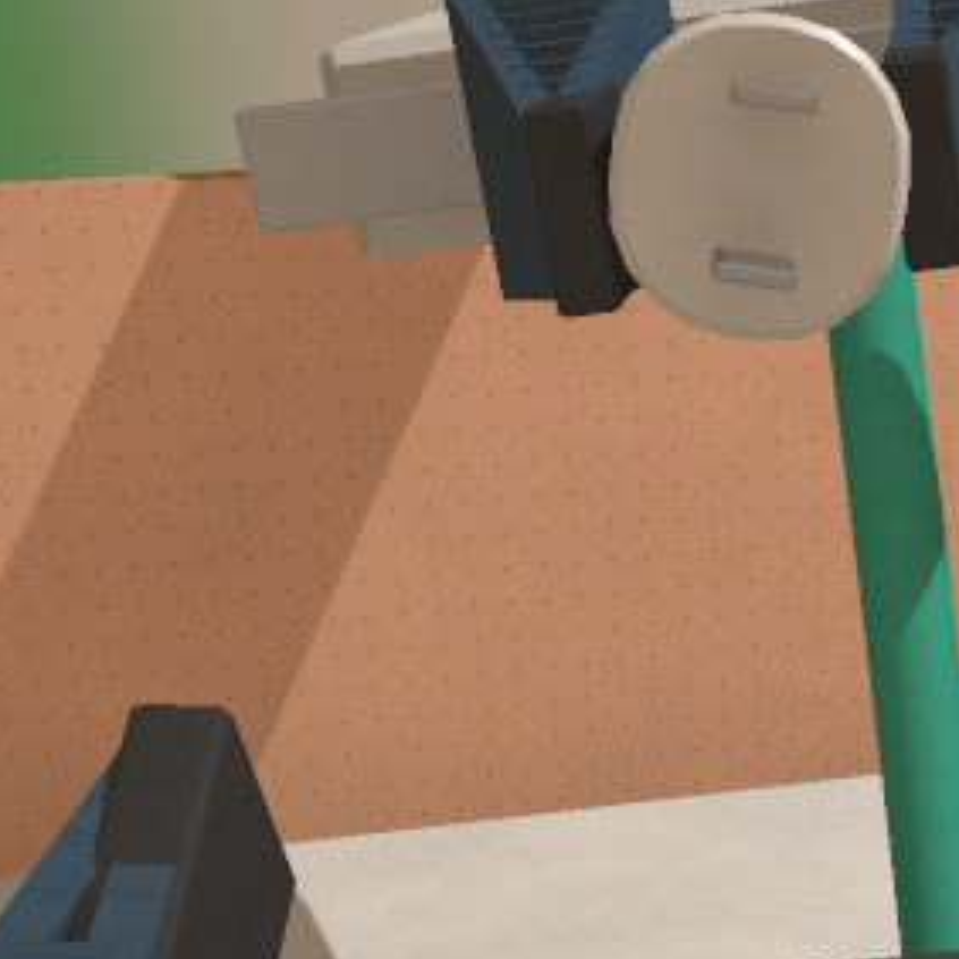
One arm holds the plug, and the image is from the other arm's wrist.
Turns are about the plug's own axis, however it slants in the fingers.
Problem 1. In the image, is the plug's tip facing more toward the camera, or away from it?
Toward

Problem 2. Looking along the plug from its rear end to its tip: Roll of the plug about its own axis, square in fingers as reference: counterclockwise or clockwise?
Counterclockwise
